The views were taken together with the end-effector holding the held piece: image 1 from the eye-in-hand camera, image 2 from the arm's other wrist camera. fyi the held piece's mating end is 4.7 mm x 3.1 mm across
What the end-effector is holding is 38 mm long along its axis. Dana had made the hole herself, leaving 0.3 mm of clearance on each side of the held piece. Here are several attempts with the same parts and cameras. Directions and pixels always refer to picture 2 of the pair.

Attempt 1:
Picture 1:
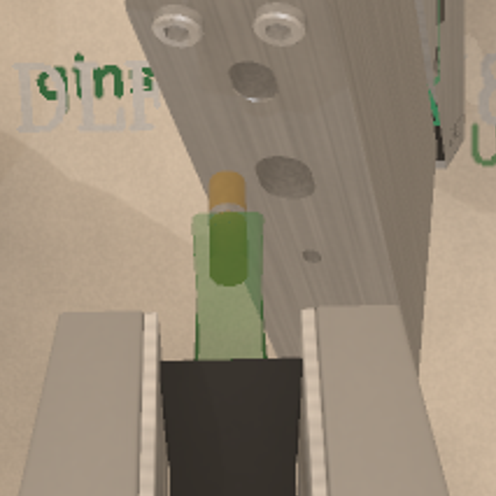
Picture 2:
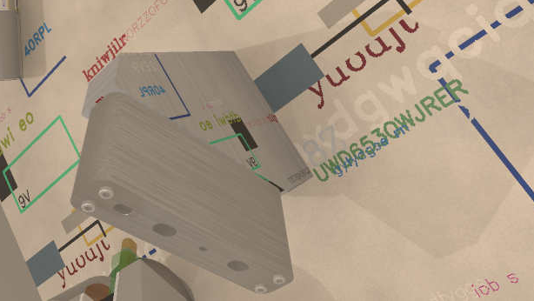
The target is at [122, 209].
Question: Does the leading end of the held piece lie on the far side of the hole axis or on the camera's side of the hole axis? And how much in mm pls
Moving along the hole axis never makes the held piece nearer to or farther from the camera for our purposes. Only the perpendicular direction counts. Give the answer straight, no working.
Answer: 4.7 mm to the far side
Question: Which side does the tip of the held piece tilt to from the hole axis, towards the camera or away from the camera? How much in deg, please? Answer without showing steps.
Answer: 13 degrees away
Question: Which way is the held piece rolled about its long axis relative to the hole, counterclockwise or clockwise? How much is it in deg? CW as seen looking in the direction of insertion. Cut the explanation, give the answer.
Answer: 11 degrees clockwise
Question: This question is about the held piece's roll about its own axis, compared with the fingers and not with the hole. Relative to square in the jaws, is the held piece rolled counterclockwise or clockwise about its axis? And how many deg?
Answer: 0 degrees
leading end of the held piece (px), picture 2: [129, 243]

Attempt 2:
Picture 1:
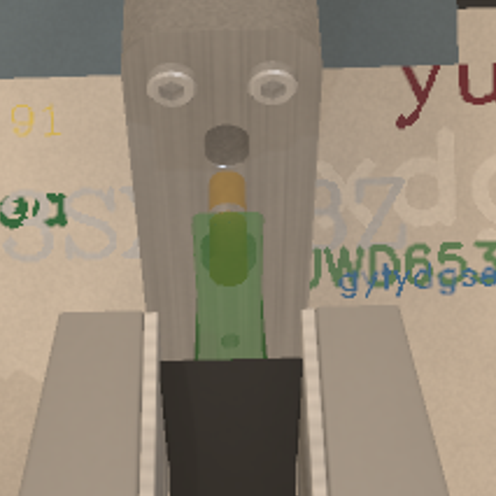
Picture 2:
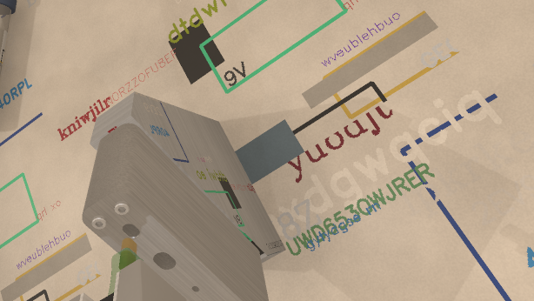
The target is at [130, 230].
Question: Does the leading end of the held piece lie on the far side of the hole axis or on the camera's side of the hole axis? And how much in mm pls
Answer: 0.0 mm
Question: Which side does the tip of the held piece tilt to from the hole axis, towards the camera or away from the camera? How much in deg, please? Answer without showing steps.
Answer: 0 degrees
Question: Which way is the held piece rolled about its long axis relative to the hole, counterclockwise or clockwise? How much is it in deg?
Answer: 0 degrees
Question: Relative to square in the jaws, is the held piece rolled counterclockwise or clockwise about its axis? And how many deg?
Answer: 0 degrees
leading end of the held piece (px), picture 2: [129, 243]
